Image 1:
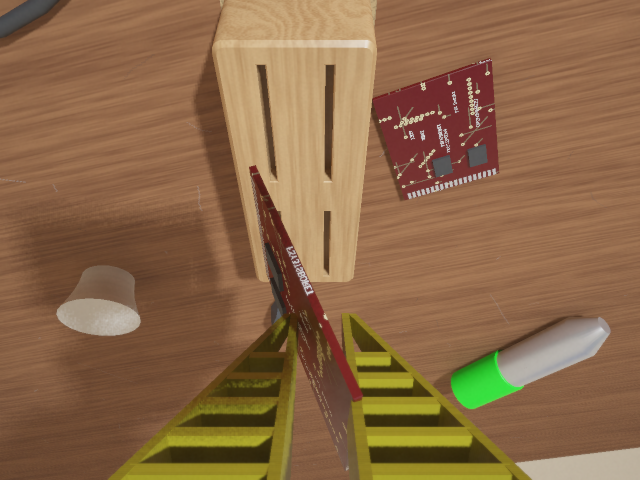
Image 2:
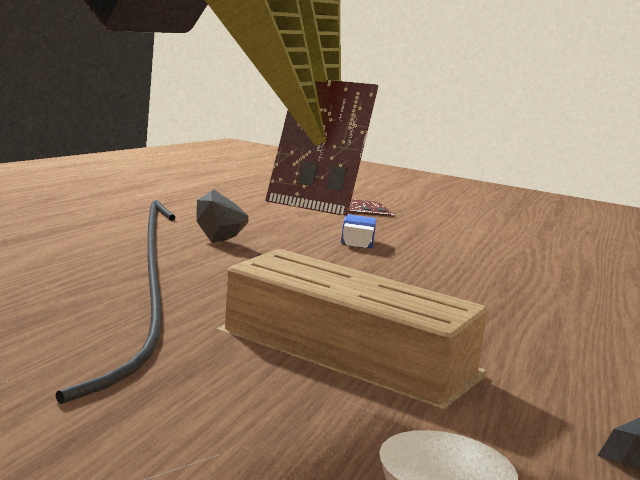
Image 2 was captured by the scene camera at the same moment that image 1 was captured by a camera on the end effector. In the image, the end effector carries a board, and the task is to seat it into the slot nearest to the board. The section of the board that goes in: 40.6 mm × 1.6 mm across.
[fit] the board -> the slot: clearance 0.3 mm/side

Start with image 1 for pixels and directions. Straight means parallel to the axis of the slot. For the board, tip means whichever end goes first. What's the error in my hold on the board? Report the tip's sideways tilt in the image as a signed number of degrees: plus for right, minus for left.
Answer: -21°
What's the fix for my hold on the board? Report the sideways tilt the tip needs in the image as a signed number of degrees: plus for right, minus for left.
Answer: 21°
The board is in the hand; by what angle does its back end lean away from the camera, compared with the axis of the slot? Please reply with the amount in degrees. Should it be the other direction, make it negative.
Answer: -7
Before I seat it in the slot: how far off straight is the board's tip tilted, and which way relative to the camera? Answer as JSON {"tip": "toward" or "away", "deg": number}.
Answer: {"tip": "away", "deg": 7}
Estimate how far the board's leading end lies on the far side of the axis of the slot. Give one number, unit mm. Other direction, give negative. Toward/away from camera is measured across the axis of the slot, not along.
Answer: 5
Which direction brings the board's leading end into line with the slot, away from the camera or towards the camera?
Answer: towards
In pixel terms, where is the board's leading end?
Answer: (261, 226)
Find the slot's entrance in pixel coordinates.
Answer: (267, 130)
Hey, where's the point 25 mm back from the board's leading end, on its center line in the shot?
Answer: (294, 303)
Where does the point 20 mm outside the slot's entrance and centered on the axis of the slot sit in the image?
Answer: (262, 180)
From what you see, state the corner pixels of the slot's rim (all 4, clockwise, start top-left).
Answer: (256, 66), (265, 66), (277, 181), (270, 181)
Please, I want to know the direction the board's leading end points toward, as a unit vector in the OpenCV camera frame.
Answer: [-0.37, -0.71, 0.60]
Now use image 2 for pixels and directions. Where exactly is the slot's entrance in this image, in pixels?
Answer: (289, 275)
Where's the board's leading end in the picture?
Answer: (304, 208)
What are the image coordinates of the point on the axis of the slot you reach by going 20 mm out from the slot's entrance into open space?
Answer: (293, 231)
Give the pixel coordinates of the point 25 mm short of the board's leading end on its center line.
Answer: (318, 151)
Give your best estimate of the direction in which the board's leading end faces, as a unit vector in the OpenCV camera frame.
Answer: [-0.23, 0.97, -0.06]
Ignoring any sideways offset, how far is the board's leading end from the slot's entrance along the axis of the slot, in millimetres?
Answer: 31 mm
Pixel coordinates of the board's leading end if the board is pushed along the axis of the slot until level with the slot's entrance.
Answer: (299, 277)
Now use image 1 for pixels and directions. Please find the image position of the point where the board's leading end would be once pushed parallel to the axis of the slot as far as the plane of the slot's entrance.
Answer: (269, 144)
